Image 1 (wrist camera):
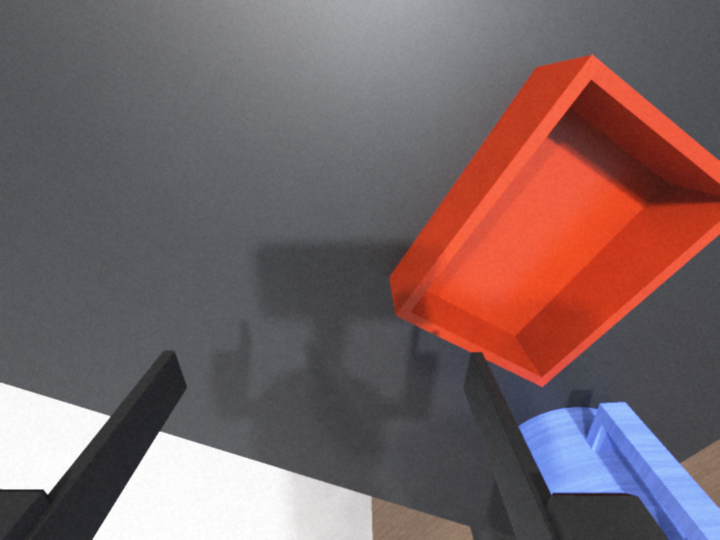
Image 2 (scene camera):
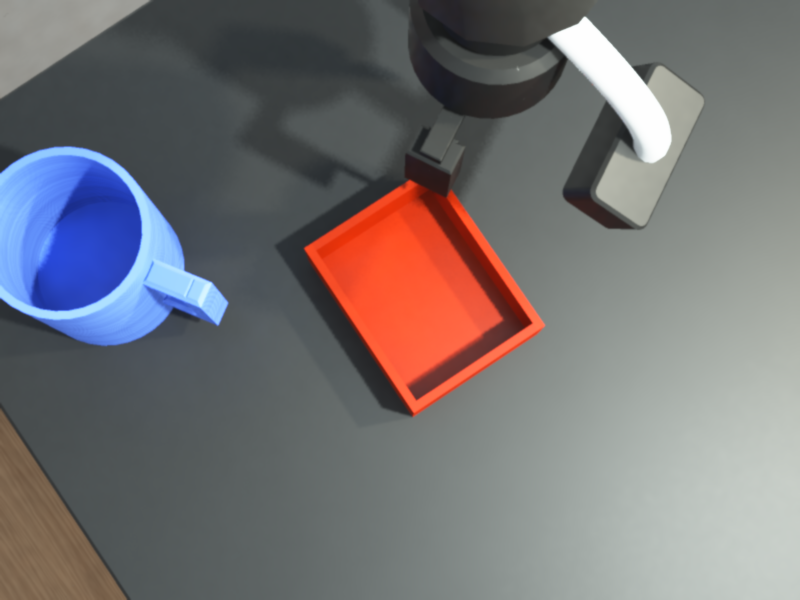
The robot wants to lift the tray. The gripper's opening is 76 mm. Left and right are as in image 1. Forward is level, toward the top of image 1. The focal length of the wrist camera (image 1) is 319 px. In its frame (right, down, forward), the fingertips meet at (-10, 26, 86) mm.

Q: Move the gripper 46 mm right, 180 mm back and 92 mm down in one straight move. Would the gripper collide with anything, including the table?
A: Yes

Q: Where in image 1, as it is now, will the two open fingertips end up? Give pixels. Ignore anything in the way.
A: (358, 454) and (455, 455)

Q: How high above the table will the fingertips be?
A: -26 mm

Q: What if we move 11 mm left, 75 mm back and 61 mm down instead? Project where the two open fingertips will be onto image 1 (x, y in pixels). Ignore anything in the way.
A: (252, 388) and (391, 389)

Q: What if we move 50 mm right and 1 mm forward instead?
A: (370, 365) and (656, 366)

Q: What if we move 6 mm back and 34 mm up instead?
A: (97, 527) and (515, 530)

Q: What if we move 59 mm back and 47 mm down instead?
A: (261, 388) and (419, 389)

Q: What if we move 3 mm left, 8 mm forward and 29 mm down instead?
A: (210, 289) and (435, 289)

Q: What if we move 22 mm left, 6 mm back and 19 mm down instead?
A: (150, 340) and (380, 341)

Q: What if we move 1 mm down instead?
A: (184, 365) and (464, 366)

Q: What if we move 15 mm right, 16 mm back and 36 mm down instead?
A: (277, 330) and (471, 331)
